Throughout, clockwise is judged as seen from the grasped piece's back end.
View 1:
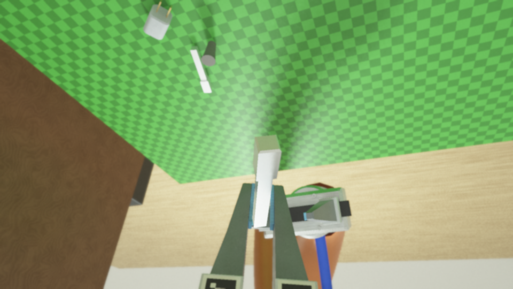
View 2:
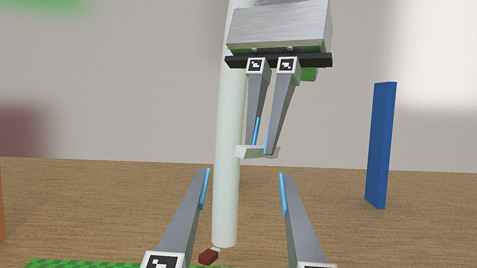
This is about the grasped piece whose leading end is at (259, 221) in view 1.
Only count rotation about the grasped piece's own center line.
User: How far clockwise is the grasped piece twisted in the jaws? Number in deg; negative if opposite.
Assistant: -13.2
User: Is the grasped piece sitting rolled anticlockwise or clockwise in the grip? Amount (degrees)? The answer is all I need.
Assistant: Anticlockwise, 13.2 degrees
